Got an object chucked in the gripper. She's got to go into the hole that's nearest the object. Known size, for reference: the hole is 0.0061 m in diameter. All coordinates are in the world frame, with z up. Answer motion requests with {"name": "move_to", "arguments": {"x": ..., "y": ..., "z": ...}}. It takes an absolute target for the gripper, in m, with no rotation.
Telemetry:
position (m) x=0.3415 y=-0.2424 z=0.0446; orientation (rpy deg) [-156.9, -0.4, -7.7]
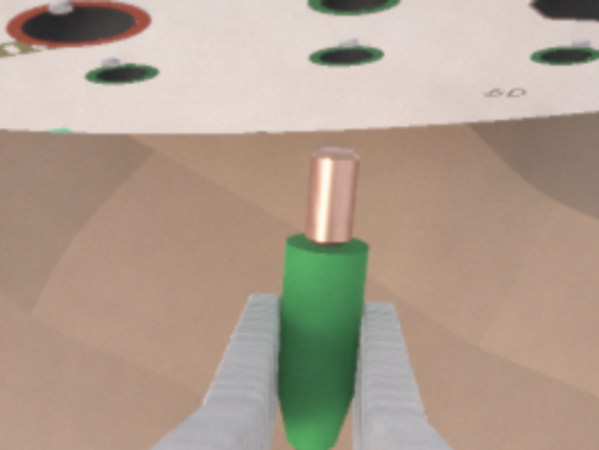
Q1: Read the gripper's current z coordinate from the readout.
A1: 0.0446 m
